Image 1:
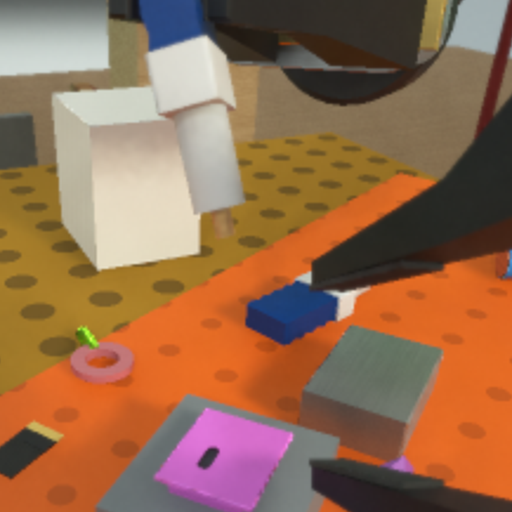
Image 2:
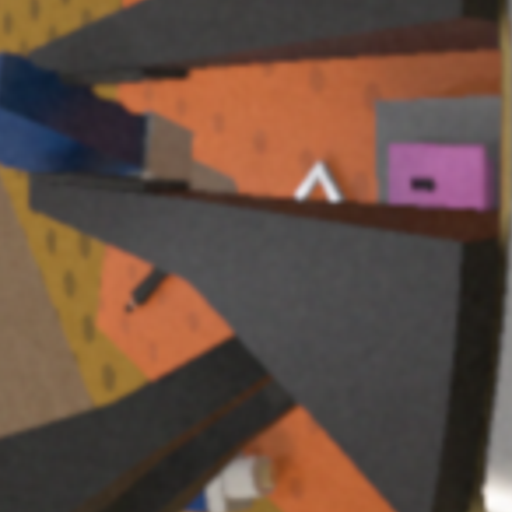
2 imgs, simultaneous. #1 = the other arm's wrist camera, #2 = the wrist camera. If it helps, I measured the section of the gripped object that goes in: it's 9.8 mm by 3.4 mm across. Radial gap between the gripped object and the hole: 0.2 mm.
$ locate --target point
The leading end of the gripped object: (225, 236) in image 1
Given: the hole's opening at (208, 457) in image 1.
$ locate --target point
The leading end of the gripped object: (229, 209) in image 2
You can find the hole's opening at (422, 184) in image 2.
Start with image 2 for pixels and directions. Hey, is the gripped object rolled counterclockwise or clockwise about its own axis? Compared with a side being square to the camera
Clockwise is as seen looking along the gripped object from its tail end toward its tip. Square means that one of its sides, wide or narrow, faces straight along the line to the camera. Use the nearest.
Counterclockwise
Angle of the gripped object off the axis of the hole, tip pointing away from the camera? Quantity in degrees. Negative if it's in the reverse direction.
16
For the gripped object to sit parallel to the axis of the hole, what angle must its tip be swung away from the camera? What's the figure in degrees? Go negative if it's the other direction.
-16
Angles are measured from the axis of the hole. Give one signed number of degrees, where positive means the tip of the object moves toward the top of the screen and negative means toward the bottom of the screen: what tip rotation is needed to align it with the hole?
20
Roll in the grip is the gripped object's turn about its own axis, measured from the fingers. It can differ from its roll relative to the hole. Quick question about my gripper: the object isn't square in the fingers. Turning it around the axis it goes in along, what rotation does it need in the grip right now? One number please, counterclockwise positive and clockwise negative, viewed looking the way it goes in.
-13°
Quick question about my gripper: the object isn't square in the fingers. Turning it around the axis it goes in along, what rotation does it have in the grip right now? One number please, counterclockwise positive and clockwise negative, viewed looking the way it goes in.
13°
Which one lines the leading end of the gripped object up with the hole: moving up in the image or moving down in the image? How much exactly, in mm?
1 mm up
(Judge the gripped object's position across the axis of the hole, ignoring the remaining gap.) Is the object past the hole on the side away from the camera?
No
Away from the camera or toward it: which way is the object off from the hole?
toward
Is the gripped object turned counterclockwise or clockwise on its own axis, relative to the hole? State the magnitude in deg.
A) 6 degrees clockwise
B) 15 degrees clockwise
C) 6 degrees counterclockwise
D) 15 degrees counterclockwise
D
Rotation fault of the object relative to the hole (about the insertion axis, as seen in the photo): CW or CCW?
CCW
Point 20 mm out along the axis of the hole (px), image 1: (211, 399)
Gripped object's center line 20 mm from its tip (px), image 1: (206, 146)
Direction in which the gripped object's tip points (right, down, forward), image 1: [0.22, 0.95, 0.22]
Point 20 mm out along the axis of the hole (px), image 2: (369, 190)
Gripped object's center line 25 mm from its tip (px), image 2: (153, 175)
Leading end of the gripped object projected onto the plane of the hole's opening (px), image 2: (427, 187)
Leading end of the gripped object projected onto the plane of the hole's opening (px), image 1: (213, 454)
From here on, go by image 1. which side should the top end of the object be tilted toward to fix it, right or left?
right
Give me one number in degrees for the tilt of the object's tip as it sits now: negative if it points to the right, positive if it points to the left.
-15°
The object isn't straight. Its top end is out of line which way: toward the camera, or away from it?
away
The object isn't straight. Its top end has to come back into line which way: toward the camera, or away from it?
toward
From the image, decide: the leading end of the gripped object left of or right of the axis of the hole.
Right
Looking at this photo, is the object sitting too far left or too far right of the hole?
It's sitting too far right.
